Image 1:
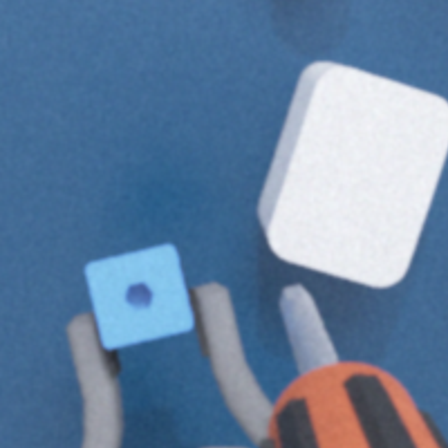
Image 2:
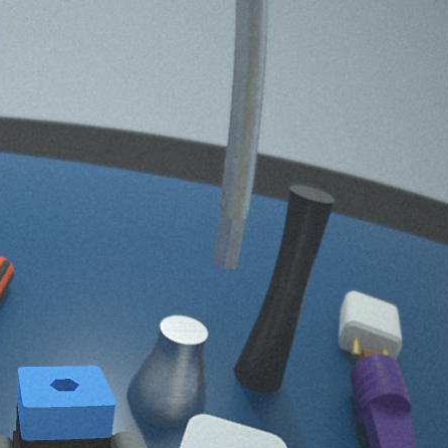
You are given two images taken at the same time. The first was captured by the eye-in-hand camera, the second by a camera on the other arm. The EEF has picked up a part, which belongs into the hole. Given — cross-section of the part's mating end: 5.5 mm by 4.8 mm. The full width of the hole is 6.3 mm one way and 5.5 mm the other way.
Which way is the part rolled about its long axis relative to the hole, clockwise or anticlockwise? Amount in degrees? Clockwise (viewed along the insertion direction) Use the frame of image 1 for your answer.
1° anticlockwise
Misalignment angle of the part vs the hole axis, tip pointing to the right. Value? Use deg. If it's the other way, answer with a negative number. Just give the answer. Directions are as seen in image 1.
-1
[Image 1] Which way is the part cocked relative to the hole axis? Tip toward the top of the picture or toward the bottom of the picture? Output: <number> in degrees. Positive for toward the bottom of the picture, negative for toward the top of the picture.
-12
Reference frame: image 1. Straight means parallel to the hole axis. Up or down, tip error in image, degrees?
Up 12°
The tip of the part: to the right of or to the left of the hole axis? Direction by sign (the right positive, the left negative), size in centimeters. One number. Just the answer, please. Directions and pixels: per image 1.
+2.94
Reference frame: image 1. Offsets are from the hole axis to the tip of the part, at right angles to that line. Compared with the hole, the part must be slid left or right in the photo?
Left
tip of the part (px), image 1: [294, 299]
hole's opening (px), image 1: [138, 296]
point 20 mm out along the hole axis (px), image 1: [131, 298]
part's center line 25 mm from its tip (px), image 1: [307, 336]
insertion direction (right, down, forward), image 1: [0.01, 0.15, 0.99]
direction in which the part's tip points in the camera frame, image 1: [0.00, -0.06, 1.00]
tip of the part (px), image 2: [224, 263]
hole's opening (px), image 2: [64, 385]
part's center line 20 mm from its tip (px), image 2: [240, 160]
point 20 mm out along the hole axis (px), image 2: [70, 292]
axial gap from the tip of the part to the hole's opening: 2.78 cm
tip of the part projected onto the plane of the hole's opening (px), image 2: [203, 395]
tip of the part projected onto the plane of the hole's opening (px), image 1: [284, 296]
